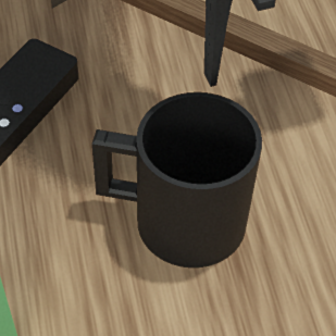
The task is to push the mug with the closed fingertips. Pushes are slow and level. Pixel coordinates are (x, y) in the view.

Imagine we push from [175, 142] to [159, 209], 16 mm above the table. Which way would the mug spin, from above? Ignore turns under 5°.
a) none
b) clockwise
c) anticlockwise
c
